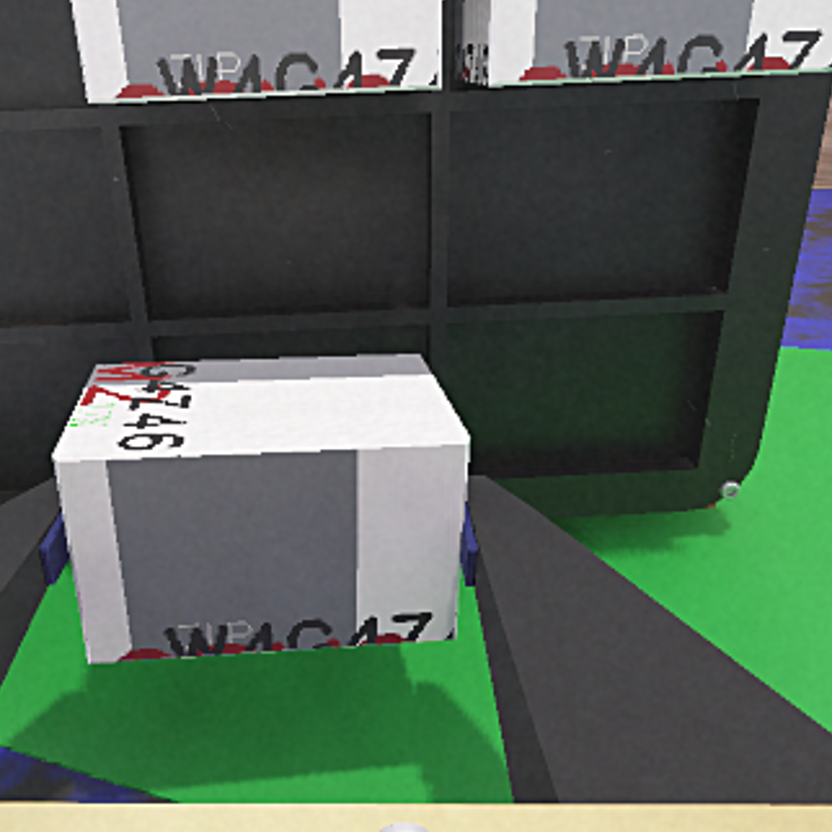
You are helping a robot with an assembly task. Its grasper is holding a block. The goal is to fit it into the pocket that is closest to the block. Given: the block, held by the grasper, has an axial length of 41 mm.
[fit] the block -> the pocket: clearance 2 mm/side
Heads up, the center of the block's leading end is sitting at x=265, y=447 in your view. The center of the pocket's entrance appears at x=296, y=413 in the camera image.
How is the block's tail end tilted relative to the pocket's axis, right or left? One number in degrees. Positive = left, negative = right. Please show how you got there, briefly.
Leading end at x=265, y=447
30 mm back along its center line: x=269, y=522
If it were straight, that would be at x=255, y=526
The difference has a component of 13.9 px right
At about 6.47 px/mm, that's 13.9 / 6.47 = 2.1 mm
Its tail end leans asin(2.1 / 30) = 4° that way, so its leading end points left
=> -4
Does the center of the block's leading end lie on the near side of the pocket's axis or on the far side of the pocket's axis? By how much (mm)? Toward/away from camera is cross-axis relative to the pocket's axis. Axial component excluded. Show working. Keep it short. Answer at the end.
Leading end at x=265, y=447, pocket at x=296, y=413
Gap along the axis ≈ 36.6 mm
Pushed straight in, it lands at x=273, y=380
Its miss has a component of 30.0 px to the near side
Scale that way ≈ 4.2 px/mm
Offset = 30.0 / 4.2 = 7.1 mm
=> Near side, 7.1 mm
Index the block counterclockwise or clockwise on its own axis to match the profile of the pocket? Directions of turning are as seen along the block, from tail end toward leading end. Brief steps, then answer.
Across its leading end, its midline runs from x=113, y=454 to x=412, y=441
Matched to the pocket, that would run from x=114, y=459 to x=412, y=436
So it's rolled about 2° clockwise
=> Counterclockwise
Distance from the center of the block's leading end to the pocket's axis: 9.2 mm
